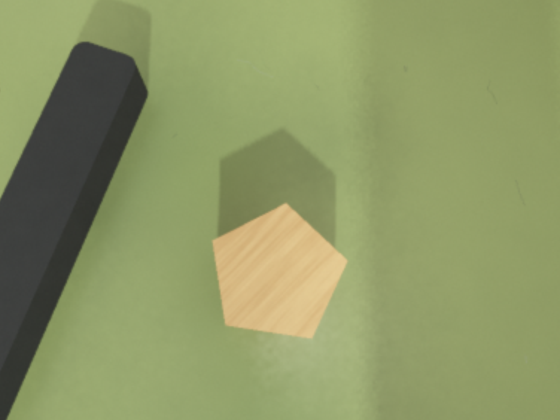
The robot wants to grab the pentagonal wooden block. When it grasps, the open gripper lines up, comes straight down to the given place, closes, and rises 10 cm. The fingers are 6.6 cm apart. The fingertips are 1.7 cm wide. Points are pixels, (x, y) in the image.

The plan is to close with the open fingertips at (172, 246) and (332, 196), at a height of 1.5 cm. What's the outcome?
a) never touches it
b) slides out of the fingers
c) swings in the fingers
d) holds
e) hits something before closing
d
